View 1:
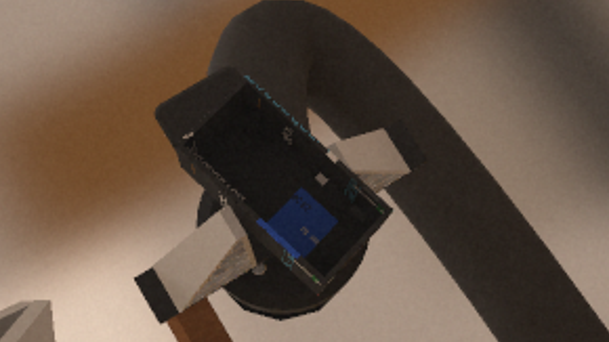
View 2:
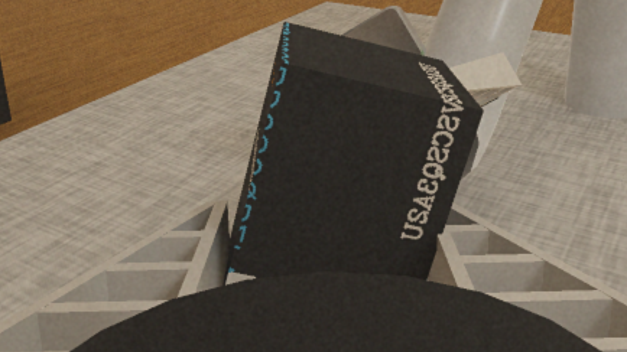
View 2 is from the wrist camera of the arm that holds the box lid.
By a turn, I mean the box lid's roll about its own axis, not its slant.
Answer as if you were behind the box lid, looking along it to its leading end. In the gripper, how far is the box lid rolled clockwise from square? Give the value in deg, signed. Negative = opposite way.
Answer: +16
